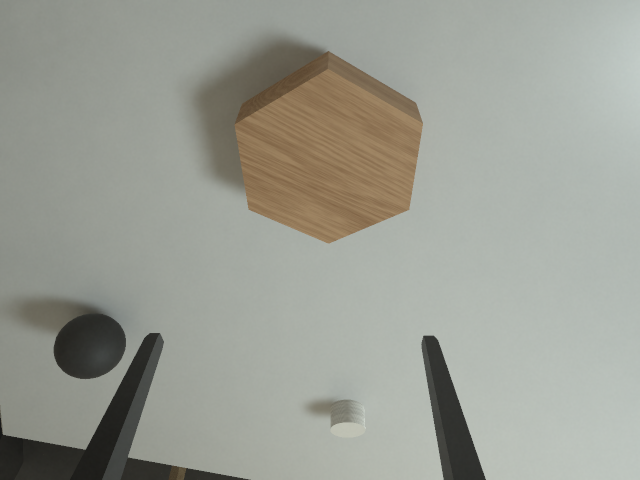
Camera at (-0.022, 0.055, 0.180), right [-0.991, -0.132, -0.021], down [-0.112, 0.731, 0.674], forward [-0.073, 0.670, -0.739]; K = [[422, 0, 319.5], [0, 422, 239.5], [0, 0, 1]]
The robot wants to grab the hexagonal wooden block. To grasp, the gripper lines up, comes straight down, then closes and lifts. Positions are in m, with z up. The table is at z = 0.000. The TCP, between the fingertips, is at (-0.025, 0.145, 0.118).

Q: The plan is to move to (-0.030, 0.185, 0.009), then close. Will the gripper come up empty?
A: Yes.

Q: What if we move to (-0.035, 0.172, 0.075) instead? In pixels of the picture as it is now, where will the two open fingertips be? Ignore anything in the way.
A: (230, 285) and (407, 286)

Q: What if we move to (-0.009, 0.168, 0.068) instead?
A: (165, 254) and (341, 255)

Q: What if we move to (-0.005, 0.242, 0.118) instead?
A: (138, 470) and (301, 472)

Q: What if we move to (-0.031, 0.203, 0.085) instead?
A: (217, 352) and (380, 353)

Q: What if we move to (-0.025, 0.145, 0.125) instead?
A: (154, 359) and (426, 362)

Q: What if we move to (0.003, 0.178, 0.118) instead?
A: (79, 390) and (298, 393)

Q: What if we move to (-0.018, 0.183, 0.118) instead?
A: (151, 403) and (363, 406)
